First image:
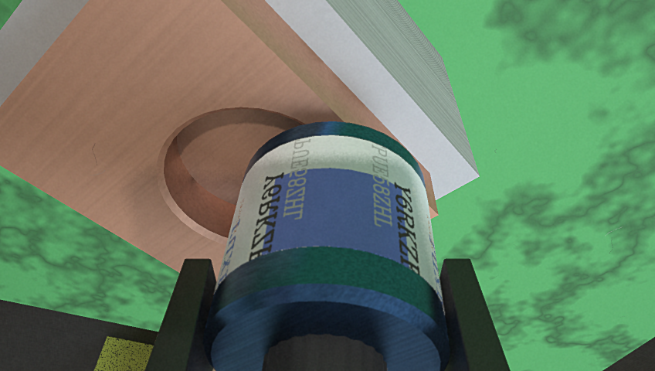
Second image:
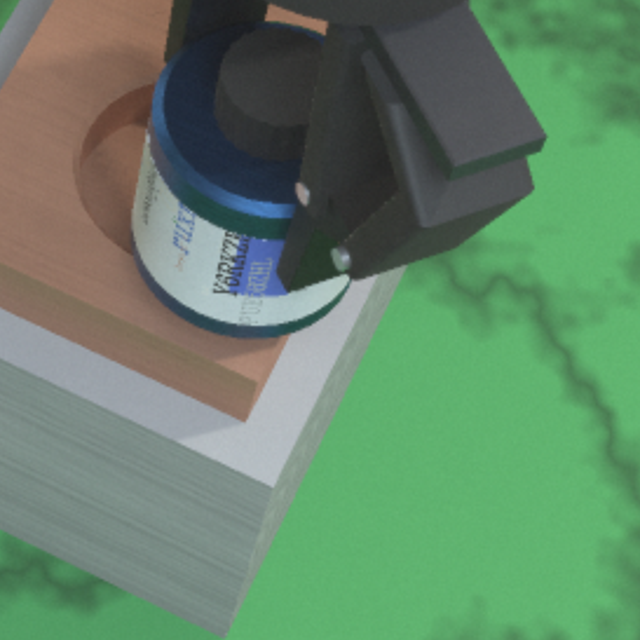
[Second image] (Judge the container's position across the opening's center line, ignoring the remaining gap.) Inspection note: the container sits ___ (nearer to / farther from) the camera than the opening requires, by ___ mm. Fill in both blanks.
Nearer to, 16.8 mm

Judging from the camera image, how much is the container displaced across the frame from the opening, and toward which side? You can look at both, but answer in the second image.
13.9 mm toward the right

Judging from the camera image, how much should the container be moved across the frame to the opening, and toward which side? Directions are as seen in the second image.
13.9 mm toward the left
